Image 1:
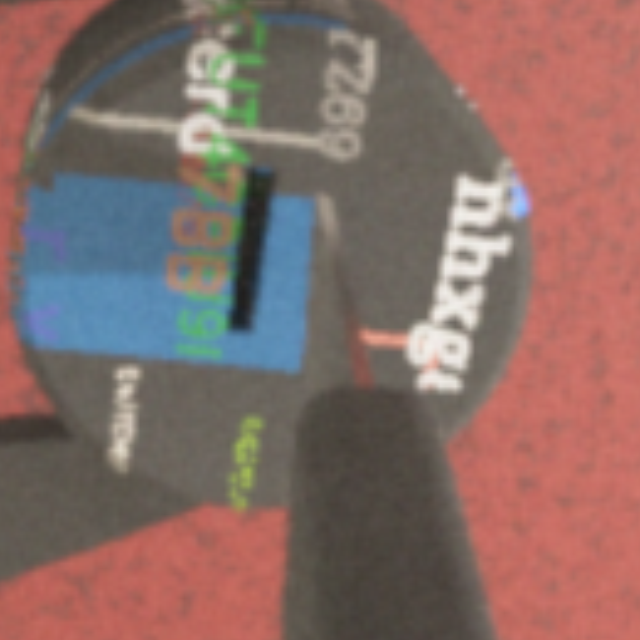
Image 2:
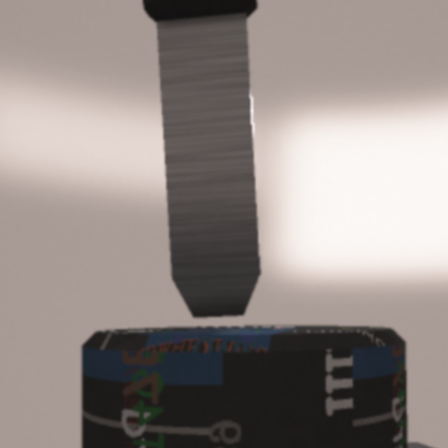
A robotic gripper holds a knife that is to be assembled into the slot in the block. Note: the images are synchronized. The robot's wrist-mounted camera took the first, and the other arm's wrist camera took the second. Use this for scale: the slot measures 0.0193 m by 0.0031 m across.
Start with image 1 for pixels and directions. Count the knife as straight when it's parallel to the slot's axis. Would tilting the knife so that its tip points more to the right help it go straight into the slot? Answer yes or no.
no

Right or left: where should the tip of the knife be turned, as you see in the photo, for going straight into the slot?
left

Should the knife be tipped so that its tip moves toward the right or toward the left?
Its tip should move toward the left.

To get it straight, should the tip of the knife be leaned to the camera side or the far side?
Lean it 3.3° to the camera side.

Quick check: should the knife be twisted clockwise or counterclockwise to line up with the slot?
clockwise

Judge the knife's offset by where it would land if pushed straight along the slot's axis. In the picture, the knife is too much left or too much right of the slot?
Too much right
